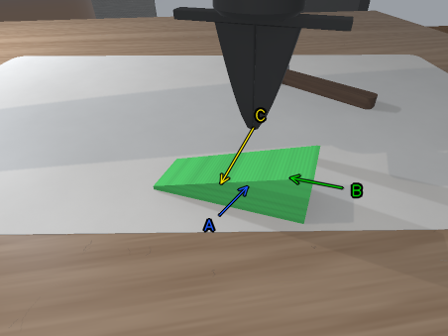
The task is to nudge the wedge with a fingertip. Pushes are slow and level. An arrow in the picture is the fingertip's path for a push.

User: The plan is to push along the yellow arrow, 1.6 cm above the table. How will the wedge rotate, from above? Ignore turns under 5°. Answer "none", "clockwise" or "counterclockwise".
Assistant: counterclockwise
